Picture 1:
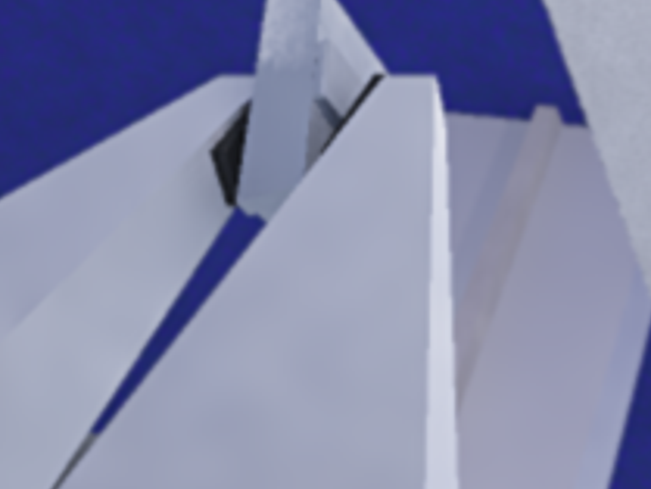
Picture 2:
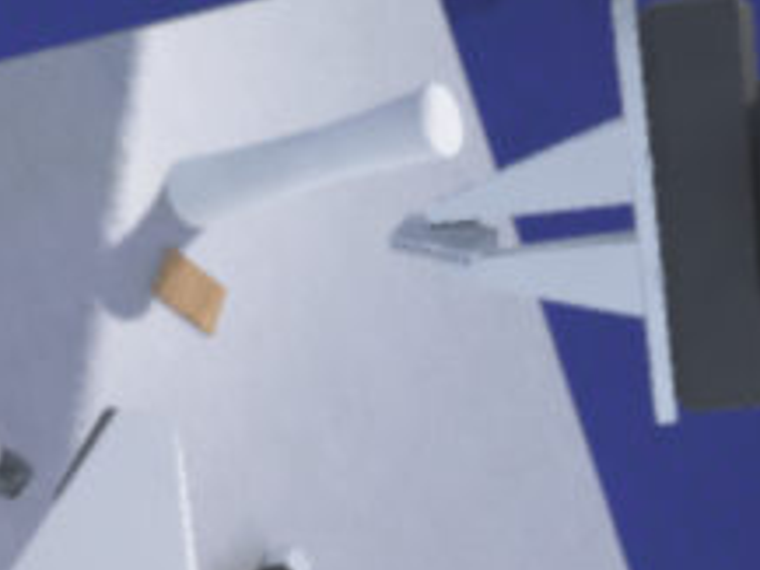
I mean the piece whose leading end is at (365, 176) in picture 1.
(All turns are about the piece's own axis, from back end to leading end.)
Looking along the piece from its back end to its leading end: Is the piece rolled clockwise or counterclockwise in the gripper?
counterclockwise
